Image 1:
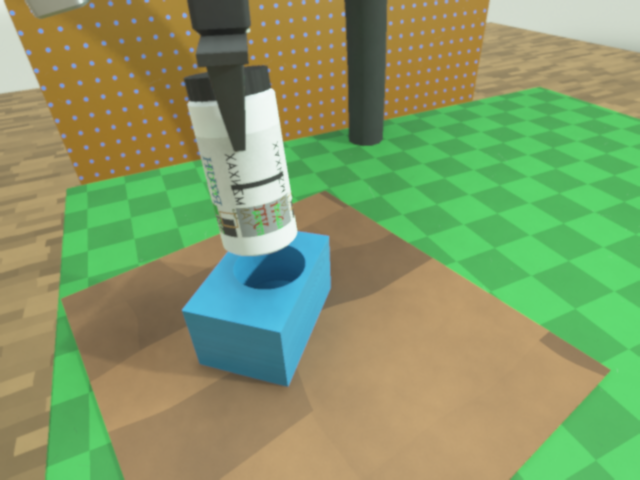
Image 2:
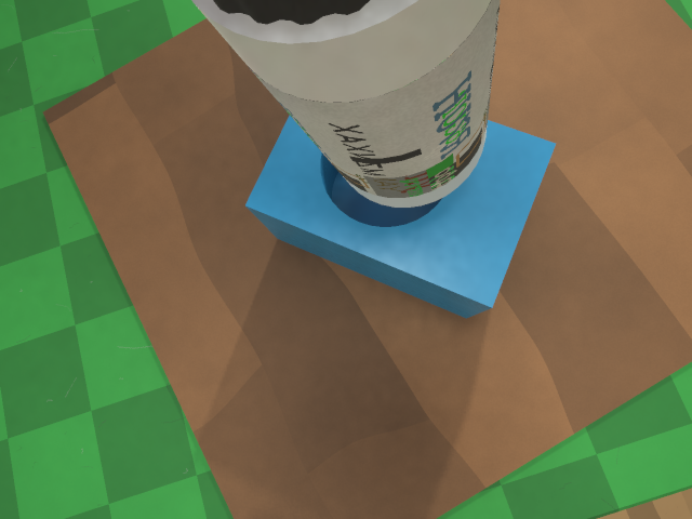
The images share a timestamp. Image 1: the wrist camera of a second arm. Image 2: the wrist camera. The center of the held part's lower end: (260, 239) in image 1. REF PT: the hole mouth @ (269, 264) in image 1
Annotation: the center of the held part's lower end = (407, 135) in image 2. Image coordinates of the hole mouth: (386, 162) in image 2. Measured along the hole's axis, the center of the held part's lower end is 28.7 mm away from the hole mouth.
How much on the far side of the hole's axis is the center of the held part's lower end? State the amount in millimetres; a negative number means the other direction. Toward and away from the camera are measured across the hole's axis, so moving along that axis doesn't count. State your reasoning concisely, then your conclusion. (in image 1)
Image 1: bottom at (260, 239), hole at (269, 264)
Image 2: bottom at (407, 135), hole at (386, 162)
Let g be the gap along the axis, d the offset away from image 1's camera, and s the offset to the right in image 1
s ≈ -3.6 mm
In image 1 it looks 18.0 mm out along the axis: 0.78 g + 0.63 d = 18.0
In image 2 it looks 7.2 mm across the axis (right is positive): -1.0 d - 0.09 s = 7.2
Solving: g = 28.6 mm, d = -6.9 mm
Final answer: -6.9

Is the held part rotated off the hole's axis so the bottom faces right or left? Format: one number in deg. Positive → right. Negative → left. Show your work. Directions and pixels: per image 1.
Bottom at (260, 239)
50 mm back along its center line: (245, 168)
If it were straight, that would be at (250, 172)
The difference has a component of 4.0 px left
At about 1.65 px/mm, that's 4.0 / 1.65 = 2.4 mm
Its rear end leans asin(2.4 / 50) = 3° that way, so its bottom points right
Final answer: 3

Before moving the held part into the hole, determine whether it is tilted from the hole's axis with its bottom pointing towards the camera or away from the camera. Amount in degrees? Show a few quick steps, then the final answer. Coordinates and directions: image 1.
If it were straight, the held part would be seen about 55° from end-on
It's seen about 65° from end-on
Its rear end leans 65 - 55 = 10° away from the camera, so its bottom points towards the camera
Final answer: towards, 10 deg
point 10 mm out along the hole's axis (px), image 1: (268, 254)
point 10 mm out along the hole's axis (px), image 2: (386, 152)
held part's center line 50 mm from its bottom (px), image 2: (380, 49)
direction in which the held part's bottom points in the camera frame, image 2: [0.25, 0.13, 0.96]
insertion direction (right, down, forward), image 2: [0.09, 0.20, 0.98]
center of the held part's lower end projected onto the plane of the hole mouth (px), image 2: (404, 169)
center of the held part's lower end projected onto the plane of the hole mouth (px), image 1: (265, 271)
